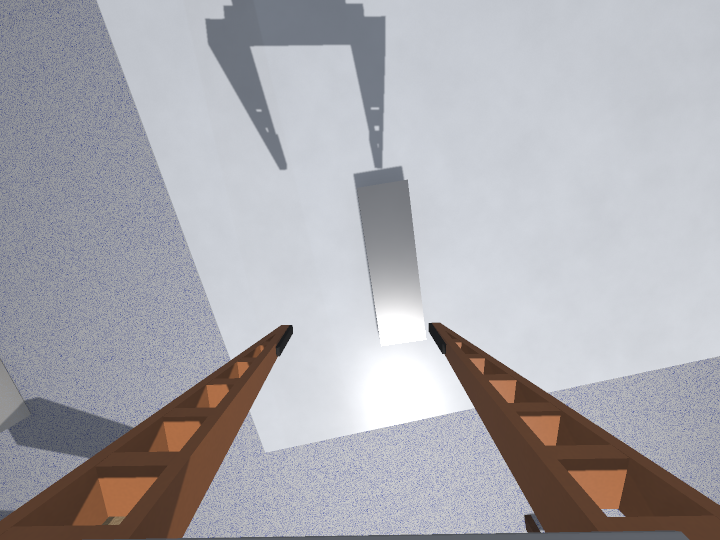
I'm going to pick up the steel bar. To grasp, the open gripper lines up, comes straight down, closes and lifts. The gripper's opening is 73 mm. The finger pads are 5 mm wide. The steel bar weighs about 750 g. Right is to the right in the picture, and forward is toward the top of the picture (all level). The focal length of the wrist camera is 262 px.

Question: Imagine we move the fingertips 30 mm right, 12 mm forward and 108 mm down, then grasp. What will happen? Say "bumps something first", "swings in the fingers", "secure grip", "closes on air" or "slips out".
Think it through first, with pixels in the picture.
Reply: Open fingertips: (352, 268) and (430, 267)
Their height above the table: 5 mm
Way in: clear.
The fingers overlap it by 10 mm from their tips.
Width at the pads: 43 mm
Once gripped, the pads press on it about 10° from head-on.
Weight: about 750 g
Center of mass: (392, 266), 2 mm horizontally from the middle of where it's gripped
The pads can hold that.
Answer: secure grip
